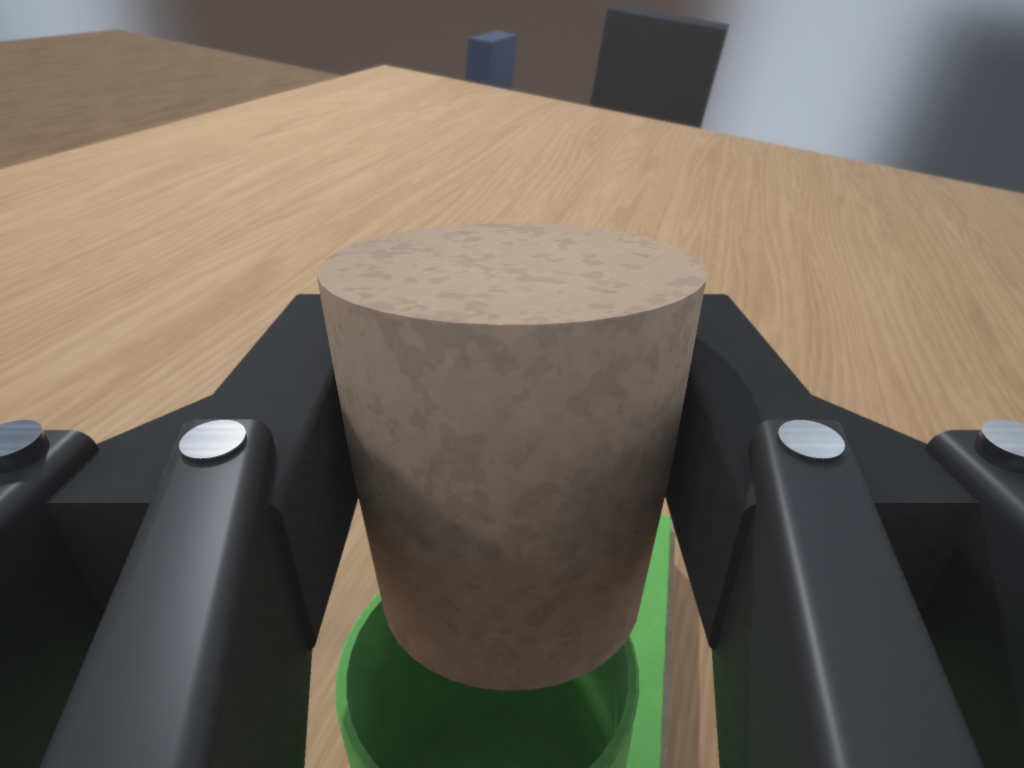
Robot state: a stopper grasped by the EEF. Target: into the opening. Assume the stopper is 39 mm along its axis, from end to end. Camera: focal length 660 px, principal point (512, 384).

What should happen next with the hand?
Tilt the stopper's rear end 8° toward the viewer, pivoting on its leading end. Shift the stopper 3 mm to the left and 4 mm toward the viewer. Then guide it straight in.

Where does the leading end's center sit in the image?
(511, 584)

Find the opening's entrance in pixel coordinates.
(488, 659)

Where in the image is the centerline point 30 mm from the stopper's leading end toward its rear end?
(512, 348)

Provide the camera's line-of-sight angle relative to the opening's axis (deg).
34°

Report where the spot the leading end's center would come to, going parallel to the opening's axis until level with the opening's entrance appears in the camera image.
(511, 632)
